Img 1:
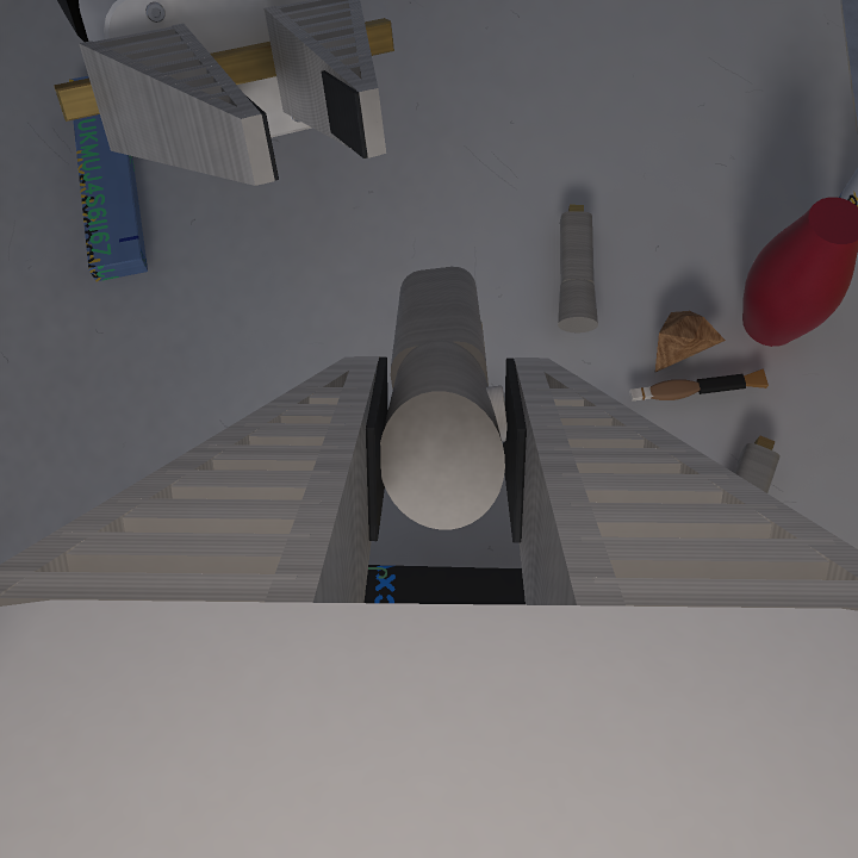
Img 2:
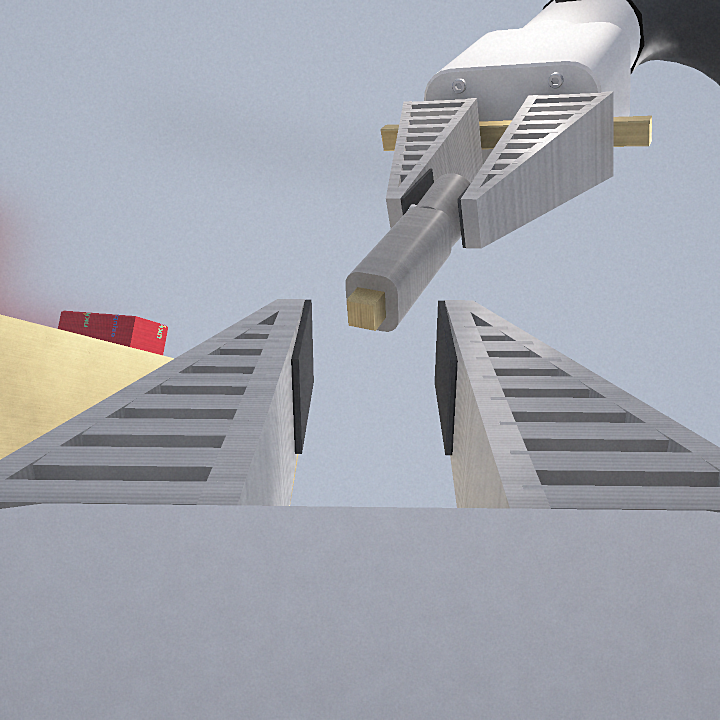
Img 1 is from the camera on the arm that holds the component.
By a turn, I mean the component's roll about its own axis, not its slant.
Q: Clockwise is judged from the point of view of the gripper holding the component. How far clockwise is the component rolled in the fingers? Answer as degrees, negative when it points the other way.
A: -7
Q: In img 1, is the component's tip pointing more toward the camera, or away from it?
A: Away
